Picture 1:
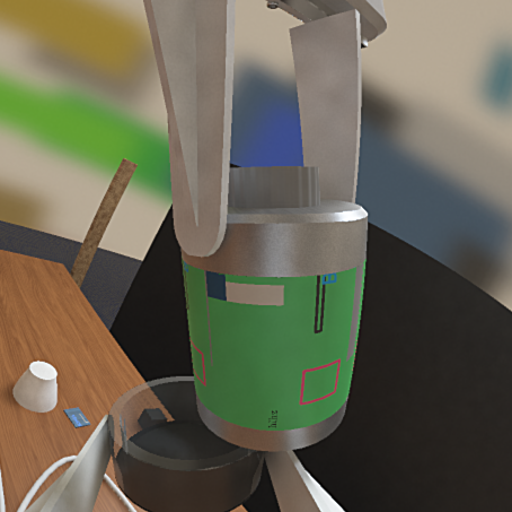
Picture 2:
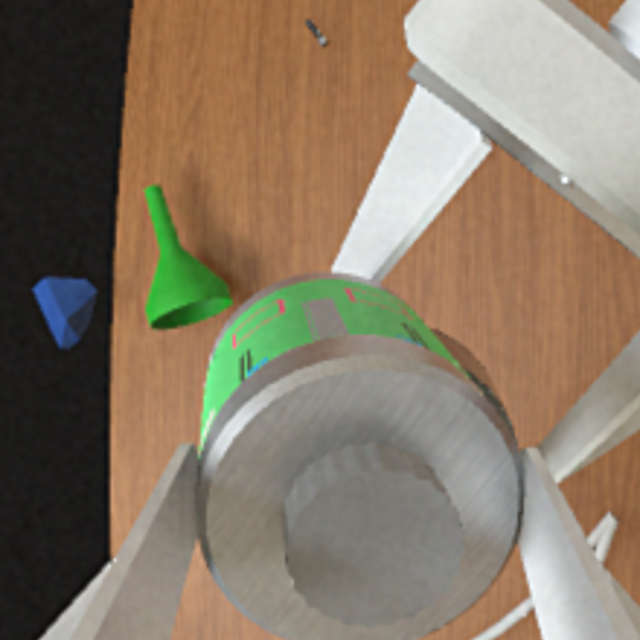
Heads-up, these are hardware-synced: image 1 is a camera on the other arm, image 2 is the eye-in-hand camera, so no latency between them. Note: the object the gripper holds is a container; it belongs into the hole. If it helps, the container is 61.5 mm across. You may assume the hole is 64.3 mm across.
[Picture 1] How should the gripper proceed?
Tilt the container's tail end 5.5 deg to the right and 5.7 deg away from the viewer, pivoting on its leading end. Move the container 35.9 mm to the left and 10.6 mm away from the viewer. Then guide it straight in.
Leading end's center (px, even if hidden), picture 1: x=271, y=401
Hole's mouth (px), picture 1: x=188, y=414
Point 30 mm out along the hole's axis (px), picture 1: x=189, y=356
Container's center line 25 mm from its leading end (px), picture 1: x=273, y=348
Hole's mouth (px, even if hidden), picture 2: x=390, y=472
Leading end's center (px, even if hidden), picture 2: x=323, y=385
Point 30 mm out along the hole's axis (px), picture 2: x=393, y=519
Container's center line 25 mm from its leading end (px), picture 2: x=334, y=418
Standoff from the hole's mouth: 16.9 mm
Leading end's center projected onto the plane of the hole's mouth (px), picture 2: x=326, y=366
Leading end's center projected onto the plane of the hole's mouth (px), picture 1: x=266, y=433
